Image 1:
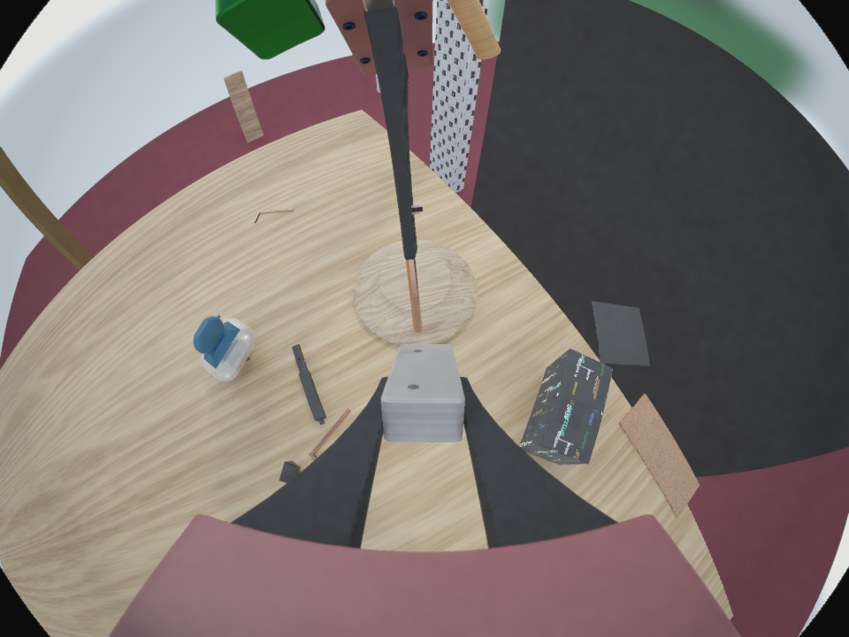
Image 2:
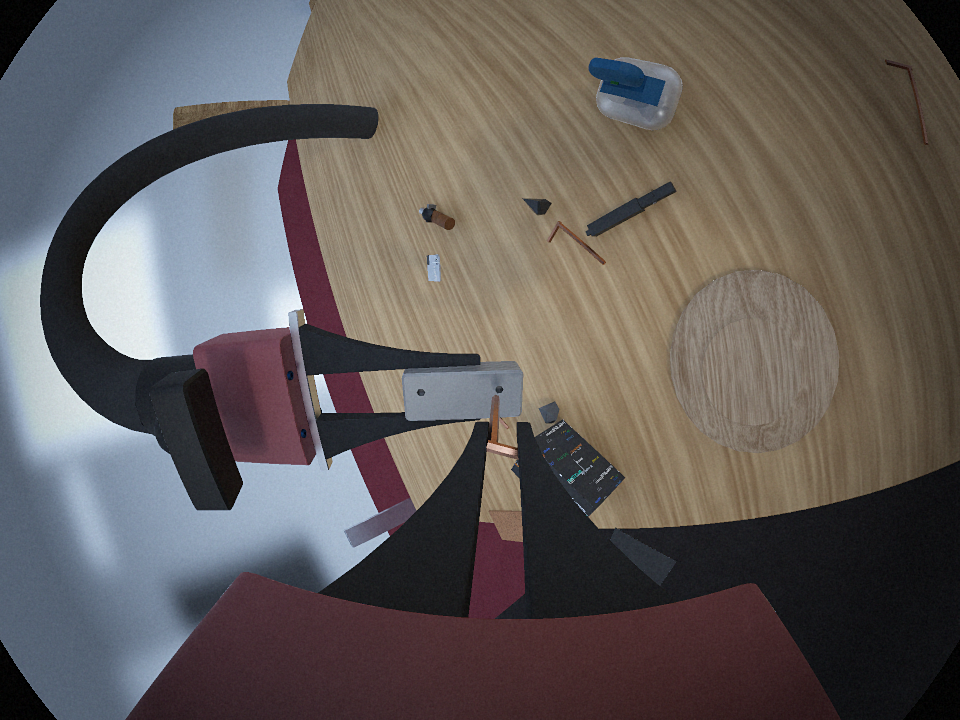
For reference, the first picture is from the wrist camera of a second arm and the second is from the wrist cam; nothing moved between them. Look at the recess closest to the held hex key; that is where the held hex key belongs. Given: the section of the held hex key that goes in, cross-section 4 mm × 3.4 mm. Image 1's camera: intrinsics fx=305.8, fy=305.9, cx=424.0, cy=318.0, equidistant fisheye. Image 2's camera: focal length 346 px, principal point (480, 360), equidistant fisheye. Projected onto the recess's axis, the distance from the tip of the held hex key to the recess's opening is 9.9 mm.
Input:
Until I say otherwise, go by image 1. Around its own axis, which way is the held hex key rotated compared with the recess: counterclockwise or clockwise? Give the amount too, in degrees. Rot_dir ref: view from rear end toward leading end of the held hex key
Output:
Can't tell exactly from this view: somewhere between 28° clockwise and 2° counterclockwise. I'd look again from closer, or from another side.
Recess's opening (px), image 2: (499, 389)
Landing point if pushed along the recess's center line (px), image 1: (418, 353)
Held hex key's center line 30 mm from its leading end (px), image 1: (410, 264)
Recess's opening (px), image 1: (418, 351)
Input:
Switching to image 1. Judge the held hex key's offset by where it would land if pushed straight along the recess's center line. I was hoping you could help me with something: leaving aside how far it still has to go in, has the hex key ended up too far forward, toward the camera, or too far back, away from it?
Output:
forward
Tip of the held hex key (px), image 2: (496, 398)
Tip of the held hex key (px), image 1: (418, 331)
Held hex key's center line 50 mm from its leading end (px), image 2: (492, 444)
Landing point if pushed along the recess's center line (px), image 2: (493, 390)
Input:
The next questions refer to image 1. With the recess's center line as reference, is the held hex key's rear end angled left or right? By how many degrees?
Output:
Left, 6°
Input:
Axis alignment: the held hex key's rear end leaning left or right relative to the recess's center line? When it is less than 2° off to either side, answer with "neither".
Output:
Left
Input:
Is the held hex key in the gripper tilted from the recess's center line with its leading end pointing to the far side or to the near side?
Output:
Far side
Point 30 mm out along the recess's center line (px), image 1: (417, 285)
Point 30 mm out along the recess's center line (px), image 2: (508, 416)
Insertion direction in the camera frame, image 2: [-0.09, -0.30, 0.95]
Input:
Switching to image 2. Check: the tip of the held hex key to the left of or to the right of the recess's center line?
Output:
Left
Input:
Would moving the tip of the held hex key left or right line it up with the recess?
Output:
Right
